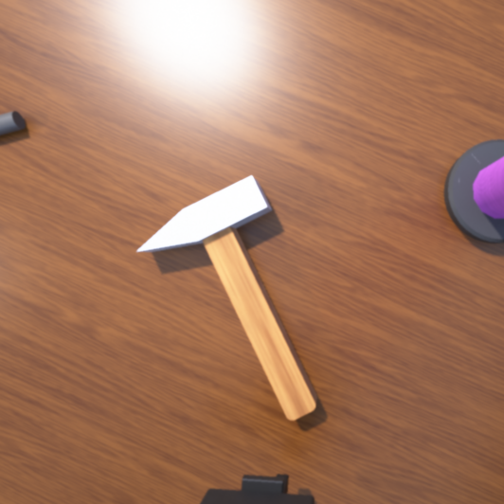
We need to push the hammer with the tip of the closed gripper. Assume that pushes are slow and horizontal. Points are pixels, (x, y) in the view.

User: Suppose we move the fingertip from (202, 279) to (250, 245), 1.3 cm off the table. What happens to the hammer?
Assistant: It slides, and turns counterclockwise by about 40° (seen from above).
